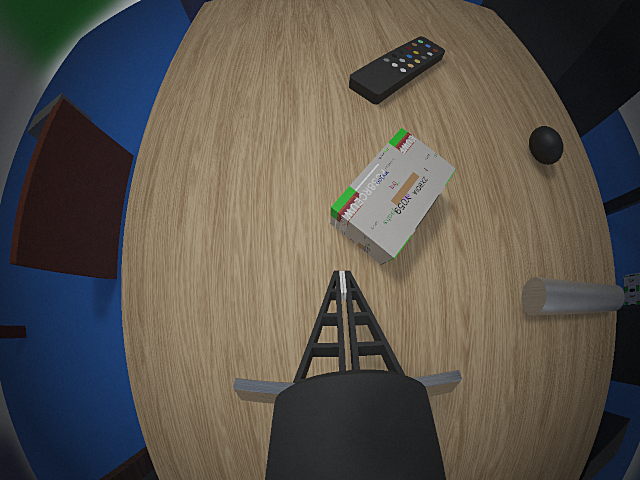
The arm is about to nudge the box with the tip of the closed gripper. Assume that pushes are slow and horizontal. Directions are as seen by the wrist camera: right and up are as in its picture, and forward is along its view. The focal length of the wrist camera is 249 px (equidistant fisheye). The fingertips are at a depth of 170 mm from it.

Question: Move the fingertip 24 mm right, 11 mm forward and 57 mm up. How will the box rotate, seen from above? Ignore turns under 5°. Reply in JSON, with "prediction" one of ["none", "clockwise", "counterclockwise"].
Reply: {"prediction": "clockwise"}
